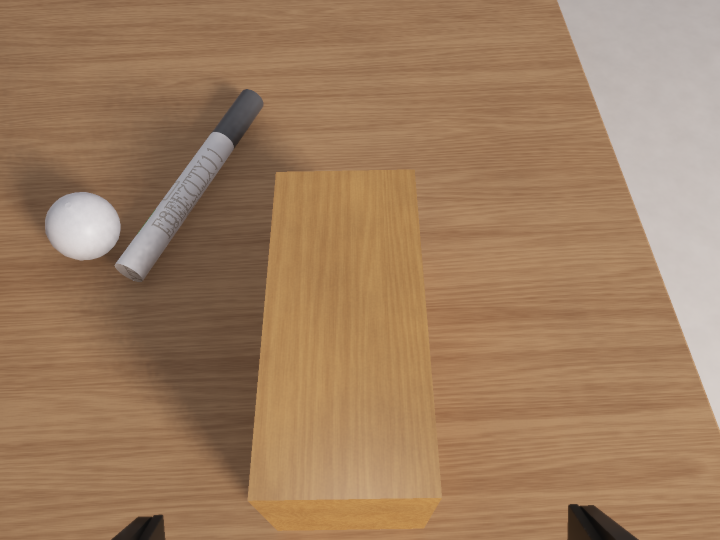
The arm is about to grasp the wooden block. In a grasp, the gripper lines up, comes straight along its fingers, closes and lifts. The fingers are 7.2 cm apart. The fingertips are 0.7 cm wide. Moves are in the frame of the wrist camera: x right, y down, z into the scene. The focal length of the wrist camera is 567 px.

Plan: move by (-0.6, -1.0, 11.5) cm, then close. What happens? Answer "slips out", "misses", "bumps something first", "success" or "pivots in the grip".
success
